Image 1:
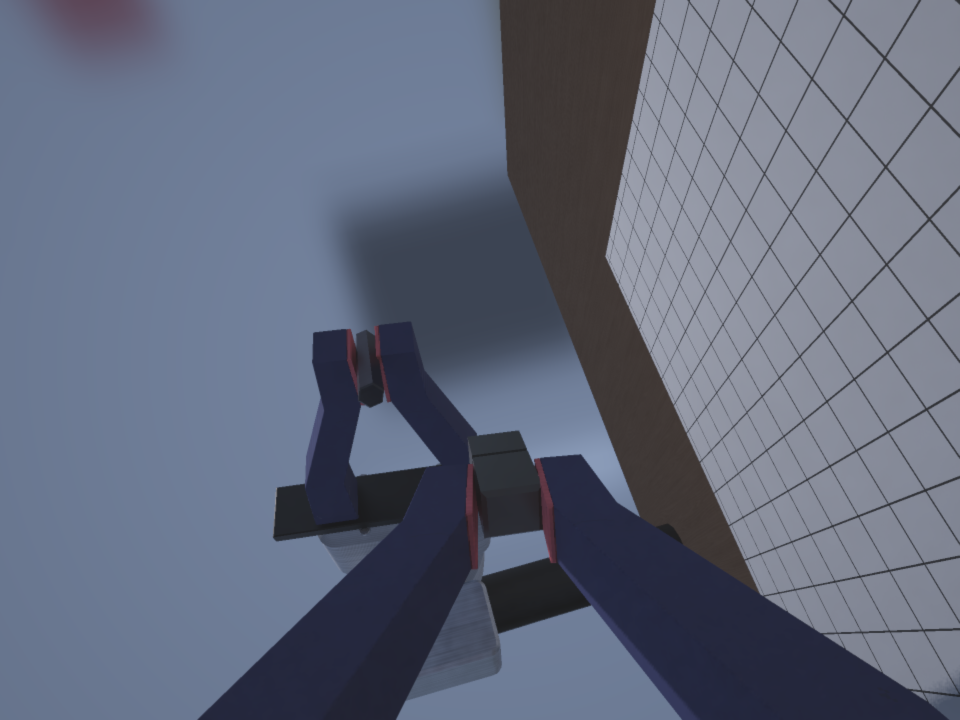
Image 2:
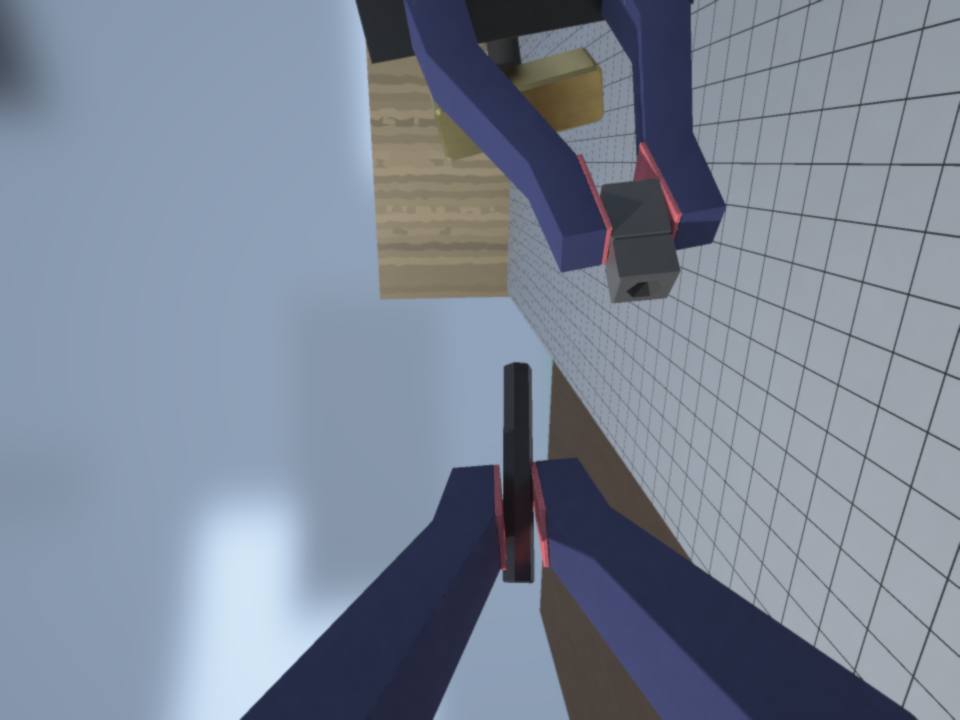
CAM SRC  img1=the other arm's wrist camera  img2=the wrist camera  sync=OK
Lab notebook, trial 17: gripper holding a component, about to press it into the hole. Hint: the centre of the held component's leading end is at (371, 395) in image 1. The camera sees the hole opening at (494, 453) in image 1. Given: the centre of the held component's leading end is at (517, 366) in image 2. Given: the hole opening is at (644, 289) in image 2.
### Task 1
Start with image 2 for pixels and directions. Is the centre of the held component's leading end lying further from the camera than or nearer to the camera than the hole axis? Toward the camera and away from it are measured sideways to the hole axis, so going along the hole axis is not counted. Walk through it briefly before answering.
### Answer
Image 2: tip at (517, 366), hole at (644, 289)
Image 1: tip at (371, 395), hole at (494, 453)
Let g be the gap along the axis, d the offset away from image 2's camera, and s the offset to the right in image 2
s ≈ -29.3 mm
In image 2 it looks 10.8 mm out along the axis: 0.9 g + 0.44 d + 0.06 s = 10.8
In image 1 it looks 21.6 mm out along the axis: 0.52 g + 0.8 d - 0.3 s = 21.6
Solving: g = 9.0 mm, d = 10.2 mm
=> further
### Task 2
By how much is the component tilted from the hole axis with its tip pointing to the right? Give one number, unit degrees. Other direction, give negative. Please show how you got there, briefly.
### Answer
Tip at (517, 366)
30 mm back along its center line: (518, 500)
If it were straight, that would be at (531, 500)
The difference has a component of 12.8 px to the left
At about 4.76 px/mm, that's 12.8 / 4.76 = 2.7 mm
Its back end leans asin(2.7 / 30) = 5° that way, so its tip points to the right
=> 5
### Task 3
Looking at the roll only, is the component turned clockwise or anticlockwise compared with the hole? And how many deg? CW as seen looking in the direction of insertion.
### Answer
clockwise, 17 degrees
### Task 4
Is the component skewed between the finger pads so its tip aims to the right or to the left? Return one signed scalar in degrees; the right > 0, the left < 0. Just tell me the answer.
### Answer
5
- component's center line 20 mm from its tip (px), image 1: (368, 367)
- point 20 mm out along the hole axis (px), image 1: (482, 416)
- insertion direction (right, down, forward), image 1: [0.13, 0.34, -0.93]
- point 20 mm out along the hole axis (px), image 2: (662, 379)
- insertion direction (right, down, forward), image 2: [-0.07, -0.93, 0.37]
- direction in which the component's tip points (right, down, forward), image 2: [0.02, -0.93, 0.37]
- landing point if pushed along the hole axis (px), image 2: (514, 330)
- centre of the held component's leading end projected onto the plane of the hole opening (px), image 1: (369, 412)
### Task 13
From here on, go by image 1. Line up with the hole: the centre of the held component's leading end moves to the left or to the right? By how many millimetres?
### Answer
right, 27.3 mm
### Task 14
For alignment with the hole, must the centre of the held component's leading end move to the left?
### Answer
no
